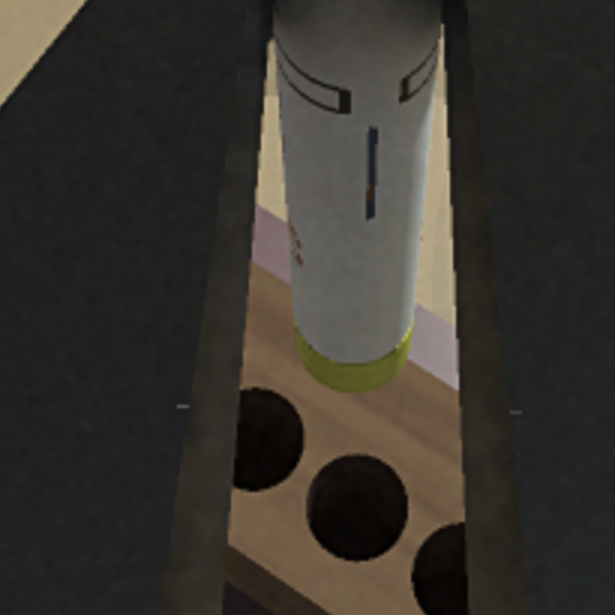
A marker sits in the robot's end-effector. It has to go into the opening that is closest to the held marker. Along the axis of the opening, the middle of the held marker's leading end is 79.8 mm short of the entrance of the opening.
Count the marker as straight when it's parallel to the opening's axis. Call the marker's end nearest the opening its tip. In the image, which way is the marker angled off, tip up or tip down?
Tip down

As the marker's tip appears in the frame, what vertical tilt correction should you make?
Tip tilted up

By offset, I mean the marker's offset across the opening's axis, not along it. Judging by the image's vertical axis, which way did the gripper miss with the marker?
Up

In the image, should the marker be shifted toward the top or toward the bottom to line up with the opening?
Toward the bottom

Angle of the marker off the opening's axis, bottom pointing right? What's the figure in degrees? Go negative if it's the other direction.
0

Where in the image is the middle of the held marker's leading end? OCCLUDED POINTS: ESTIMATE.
(353, 338)

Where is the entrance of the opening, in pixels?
(357, 507)

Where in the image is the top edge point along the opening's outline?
(357, 453)

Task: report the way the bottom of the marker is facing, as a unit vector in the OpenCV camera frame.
[0.00, 0.56, 0.83]

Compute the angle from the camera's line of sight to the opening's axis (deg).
11°

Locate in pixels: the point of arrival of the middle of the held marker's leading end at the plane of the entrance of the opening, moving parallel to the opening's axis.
(349, 487)
